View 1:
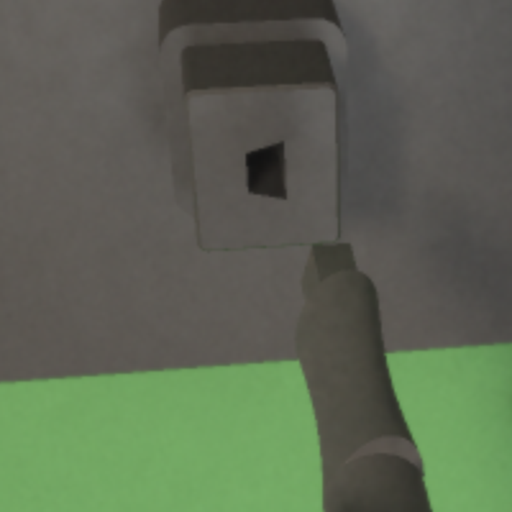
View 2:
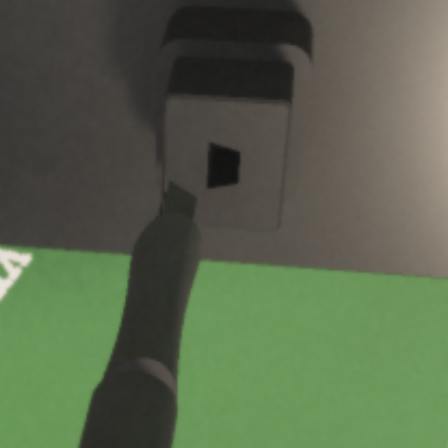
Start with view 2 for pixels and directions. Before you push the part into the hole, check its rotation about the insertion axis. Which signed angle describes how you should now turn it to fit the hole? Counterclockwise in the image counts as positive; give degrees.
+17°
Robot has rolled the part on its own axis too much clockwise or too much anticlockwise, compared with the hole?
clockwise
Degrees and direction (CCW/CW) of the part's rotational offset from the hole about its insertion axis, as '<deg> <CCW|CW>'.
17 CW
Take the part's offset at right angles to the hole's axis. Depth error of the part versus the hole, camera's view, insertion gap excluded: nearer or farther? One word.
nearer
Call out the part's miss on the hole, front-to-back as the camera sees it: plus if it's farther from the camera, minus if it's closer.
-2 mm
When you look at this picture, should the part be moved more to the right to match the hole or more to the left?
right
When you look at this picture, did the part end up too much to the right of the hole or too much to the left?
left
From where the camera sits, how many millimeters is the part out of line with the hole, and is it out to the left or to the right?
4 mm, to the left
